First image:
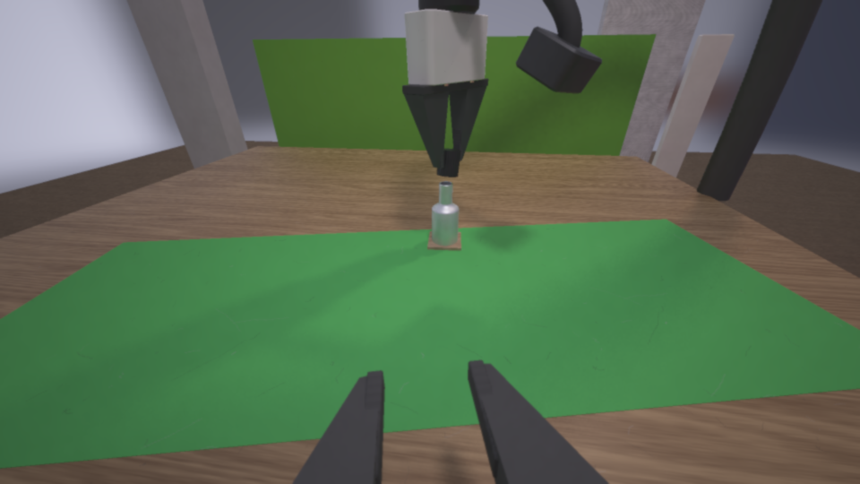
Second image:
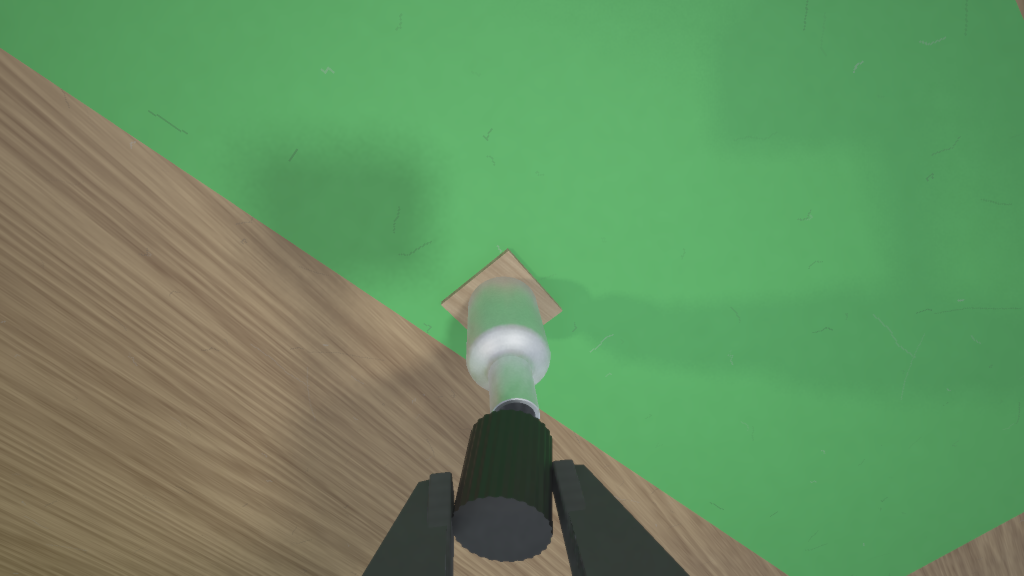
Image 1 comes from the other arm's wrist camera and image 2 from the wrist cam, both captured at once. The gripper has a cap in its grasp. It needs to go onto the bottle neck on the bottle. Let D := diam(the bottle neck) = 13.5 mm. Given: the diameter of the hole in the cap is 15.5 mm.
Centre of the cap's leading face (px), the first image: (447, 175)
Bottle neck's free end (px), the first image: (445, 183)
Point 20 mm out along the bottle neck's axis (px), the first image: (446, 162)
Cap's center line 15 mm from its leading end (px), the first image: (448, 159)
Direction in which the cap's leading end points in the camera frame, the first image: [-0.09, 0.92, 0.38]
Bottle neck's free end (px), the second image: (515, 418)
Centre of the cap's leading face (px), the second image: (511, 440)
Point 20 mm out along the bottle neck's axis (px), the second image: (522, 481)
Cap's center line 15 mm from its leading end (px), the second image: (505, 492)
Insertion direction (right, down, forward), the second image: [-0.07, -0.43, 0.90]
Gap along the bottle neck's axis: 7.7 mm
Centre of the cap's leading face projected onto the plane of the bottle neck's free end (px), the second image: (509, 419)
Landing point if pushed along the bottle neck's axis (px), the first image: (447, 182)
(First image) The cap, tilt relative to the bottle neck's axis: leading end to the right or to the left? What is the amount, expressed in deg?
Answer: 5.0° left
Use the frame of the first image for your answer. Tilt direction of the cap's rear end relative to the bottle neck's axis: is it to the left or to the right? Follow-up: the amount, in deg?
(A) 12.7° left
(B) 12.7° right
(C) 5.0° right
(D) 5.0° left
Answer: C
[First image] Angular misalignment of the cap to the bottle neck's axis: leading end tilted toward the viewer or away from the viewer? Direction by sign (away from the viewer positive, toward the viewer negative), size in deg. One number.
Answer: -7.6
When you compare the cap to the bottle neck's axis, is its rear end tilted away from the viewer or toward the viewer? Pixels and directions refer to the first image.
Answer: Away
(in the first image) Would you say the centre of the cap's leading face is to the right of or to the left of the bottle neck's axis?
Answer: Right
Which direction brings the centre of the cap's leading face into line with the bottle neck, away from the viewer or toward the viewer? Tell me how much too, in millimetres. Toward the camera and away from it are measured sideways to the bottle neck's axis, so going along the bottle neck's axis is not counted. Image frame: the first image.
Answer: 1.3 mm toward
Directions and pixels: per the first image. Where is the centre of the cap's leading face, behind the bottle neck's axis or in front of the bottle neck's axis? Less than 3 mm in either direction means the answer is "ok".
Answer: ok
